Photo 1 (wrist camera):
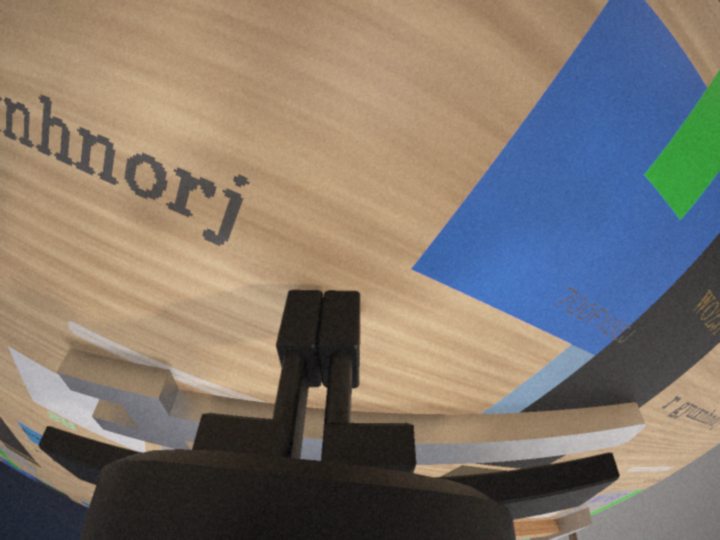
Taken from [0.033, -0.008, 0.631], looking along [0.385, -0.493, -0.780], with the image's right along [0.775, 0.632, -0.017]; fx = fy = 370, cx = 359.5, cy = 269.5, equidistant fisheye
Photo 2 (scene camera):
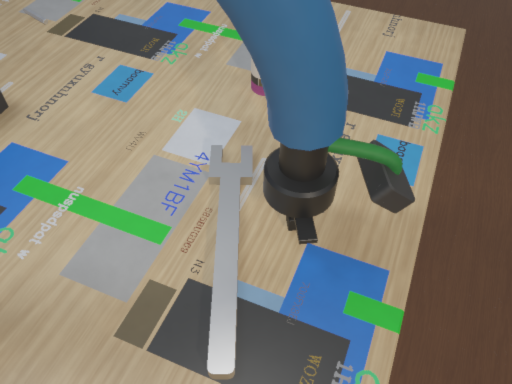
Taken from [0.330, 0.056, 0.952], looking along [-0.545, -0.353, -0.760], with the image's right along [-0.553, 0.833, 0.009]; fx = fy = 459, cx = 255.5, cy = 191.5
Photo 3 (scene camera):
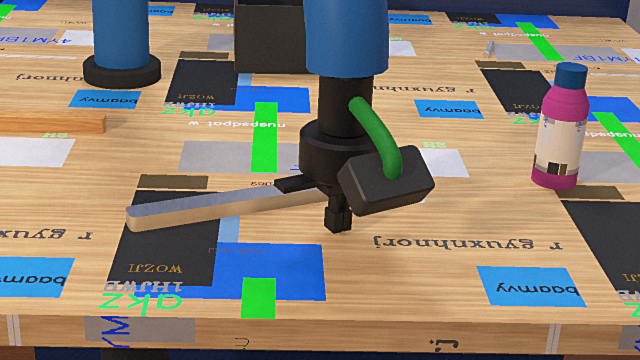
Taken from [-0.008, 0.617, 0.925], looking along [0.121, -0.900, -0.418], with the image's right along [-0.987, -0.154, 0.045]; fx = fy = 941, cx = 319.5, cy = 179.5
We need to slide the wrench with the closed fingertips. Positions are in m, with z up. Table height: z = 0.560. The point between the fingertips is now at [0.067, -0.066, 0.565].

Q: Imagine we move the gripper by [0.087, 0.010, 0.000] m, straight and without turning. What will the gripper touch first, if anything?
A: Nothing

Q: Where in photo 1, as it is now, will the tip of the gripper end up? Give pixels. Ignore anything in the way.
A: [534, 400]

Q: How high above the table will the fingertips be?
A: 0.005 m

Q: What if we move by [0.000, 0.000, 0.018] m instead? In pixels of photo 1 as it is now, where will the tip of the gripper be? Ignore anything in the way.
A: [319, 369]

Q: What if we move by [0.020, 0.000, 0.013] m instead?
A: [386, 385]

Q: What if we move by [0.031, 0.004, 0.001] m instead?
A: [422, 354]
